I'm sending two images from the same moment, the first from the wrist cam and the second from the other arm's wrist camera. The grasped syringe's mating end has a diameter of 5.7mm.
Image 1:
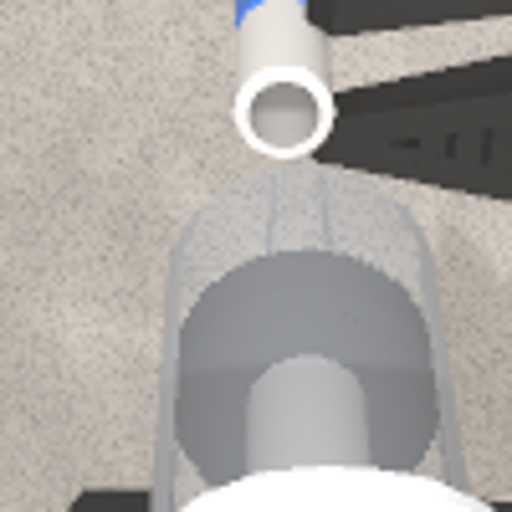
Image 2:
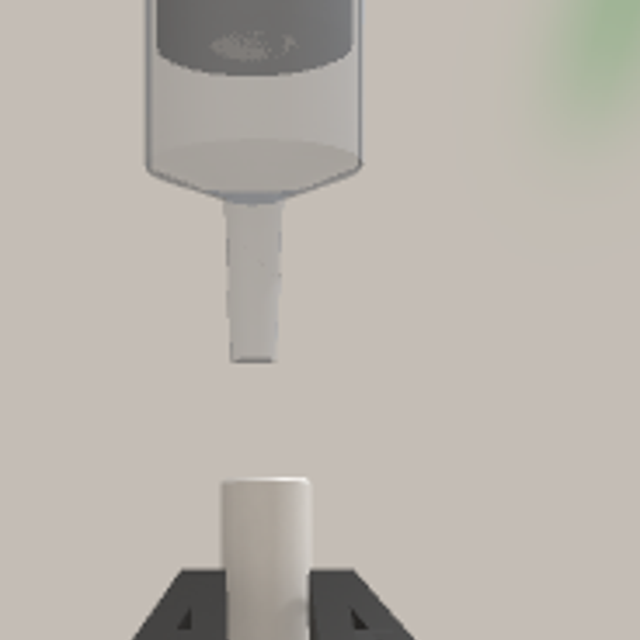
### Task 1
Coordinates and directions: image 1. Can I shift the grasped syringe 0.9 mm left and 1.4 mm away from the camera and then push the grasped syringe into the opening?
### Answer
No. That move goes the wrong way. Move the grasped syringe 0.9 mm left and 1.4 mm towards the camera. Then guide it straight in.
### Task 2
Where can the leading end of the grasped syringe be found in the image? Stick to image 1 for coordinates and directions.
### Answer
(297,186)
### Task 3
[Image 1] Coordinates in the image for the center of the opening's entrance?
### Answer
(284,115)
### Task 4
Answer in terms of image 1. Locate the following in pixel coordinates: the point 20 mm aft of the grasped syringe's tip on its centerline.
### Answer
(301,298)
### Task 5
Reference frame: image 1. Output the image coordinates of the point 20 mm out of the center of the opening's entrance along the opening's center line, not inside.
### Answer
(287,215)
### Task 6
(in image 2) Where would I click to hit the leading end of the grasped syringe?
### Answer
(253,360)
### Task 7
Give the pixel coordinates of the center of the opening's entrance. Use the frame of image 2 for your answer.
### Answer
(265,478)
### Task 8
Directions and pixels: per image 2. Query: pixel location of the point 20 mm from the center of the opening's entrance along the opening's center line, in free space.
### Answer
(266,276)
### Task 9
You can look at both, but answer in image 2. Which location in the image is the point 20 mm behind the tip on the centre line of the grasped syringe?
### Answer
(253,154)
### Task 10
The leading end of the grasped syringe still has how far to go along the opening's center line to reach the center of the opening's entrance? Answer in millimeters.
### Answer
11.6 mm
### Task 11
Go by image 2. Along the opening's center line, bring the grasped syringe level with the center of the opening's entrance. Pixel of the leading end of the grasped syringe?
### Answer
(253,478)
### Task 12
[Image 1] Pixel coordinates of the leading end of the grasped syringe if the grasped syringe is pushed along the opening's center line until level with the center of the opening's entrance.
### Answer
(294,129)
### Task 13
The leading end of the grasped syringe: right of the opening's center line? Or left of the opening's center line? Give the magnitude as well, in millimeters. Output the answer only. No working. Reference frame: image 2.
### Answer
1.3 mm left
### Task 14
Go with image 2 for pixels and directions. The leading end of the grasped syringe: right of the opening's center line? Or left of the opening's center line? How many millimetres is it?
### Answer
1.3 mm left
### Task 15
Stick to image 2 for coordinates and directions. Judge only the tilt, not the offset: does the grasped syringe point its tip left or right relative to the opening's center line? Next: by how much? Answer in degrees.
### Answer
0 deg
